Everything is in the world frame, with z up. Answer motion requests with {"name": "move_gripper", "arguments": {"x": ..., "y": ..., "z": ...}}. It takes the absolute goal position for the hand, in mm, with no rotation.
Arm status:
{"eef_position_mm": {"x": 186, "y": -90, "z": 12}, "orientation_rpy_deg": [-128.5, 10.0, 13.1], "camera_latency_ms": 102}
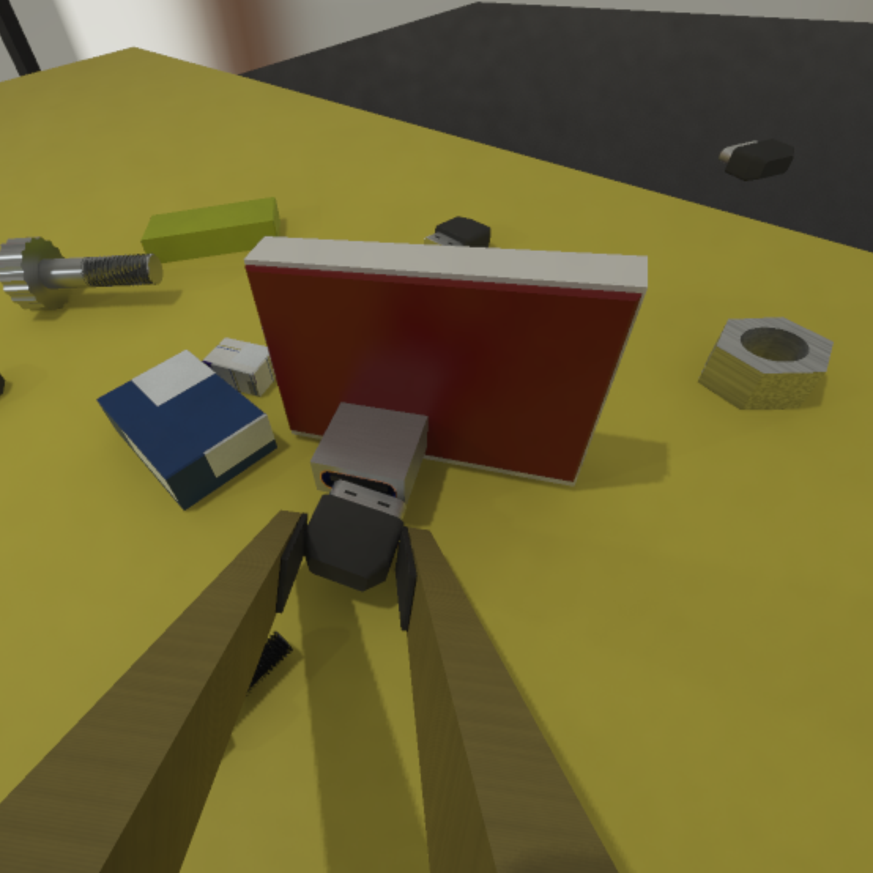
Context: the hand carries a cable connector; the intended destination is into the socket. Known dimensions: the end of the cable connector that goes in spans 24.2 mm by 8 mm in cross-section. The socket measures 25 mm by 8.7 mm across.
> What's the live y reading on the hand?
-90 mm
